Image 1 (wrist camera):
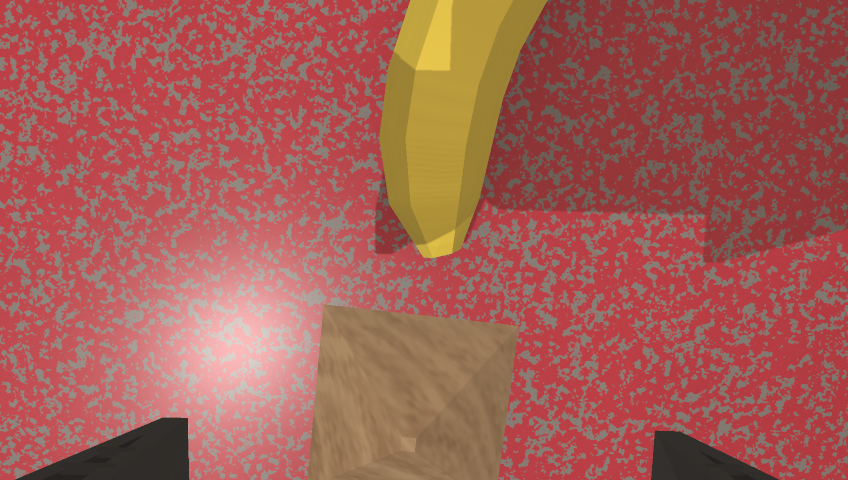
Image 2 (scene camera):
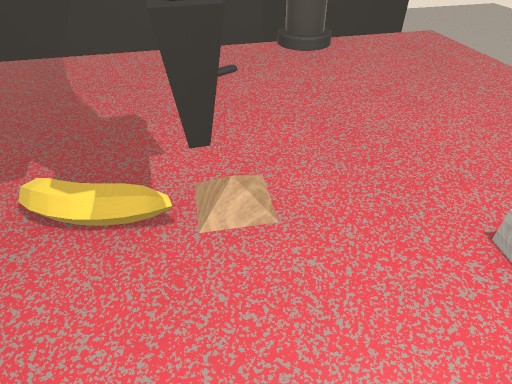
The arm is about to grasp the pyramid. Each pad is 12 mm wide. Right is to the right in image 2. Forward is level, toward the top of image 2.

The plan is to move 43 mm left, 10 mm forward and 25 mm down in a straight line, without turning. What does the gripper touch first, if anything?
Nothing
